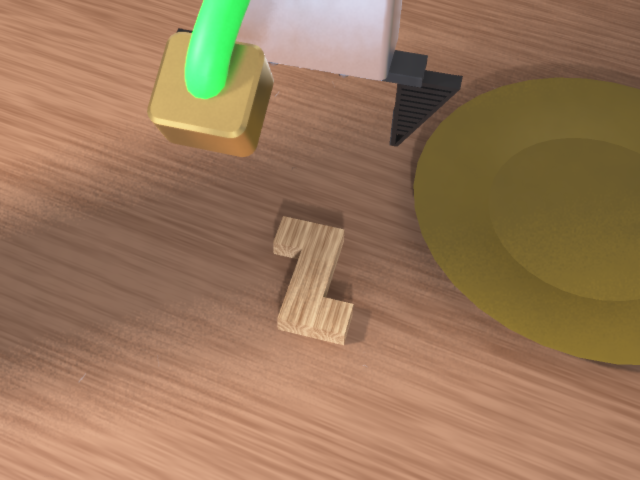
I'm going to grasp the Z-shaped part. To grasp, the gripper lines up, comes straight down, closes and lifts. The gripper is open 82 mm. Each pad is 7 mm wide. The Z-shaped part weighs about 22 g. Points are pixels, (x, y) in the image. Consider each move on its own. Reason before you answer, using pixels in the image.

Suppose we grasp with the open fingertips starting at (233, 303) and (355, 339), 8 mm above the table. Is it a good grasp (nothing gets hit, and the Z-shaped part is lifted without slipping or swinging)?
Way in: clear.
The fingers overlap it by 6 mm from their tips.
Width at the pads: 43 mm
Once gripped, the pads press on it head-on.
Weight: about 22 g
Center of mass: (312, 278), 39 mm horizontally from the middle of where it's gripped
The pads can hold that.
Answer: Yes.

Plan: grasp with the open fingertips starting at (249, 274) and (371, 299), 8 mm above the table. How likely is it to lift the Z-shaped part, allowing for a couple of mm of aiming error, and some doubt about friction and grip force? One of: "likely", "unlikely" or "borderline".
Way in: clear.
The fingers overlap it by 5 mm from their tips.
Width at the pads: 22 mm
Once gripped, the pads press on it head-on.
Weight: about 22 g
Center of mass: (312, 278), 8 mm horizontally from the middle of where it's gripped
The pads can hold that.
Answer: likely

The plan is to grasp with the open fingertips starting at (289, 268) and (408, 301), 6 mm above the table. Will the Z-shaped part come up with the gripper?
Way in: clear.
The fingers overlap it by 7 mm from their tips.
Width at the pads: 23 mm
Once gripped, the pads press on it head-on.
Weight: about 22 g
Center of mass: (312, 278), 3 mm horizontally from the middle of where it's gripped
The pads can hold that.
Answer: Yes

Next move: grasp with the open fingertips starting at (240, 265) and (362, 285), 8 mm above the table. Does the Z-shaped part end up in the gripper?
Way in: clear.
The fingers overlap it by 5 mm from their tips.
Width at the pads: 23 mm
Once gripped, the pads press on it head-on.
Weight: about 22 g
Center of mass: (312, 278), 1 mm horizontally from the middle of where it's gripped
The pads can hold that.
Answer: Yes.

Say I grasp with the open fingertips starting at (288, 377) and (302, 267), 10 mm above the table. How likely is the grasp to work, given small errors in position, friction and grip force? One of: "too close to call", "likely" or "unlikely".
Way in: a finger hits the Z-shaped part at (307, 264).
Answer: unlikely

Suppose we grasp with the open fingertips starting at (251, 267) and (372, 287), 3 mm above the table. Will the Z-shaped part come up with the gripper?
Way in: clear.
The fingers overlap it by 10 mm from their tips.
Width at the pads: 23 mm
Once gripped, the pads press on it head-on.
Weight: about 22 g
Center of mass: (312, 278), 3 mm horizontally from the middle of where it's gripped
The pads can hold that.
Answer: Yes.
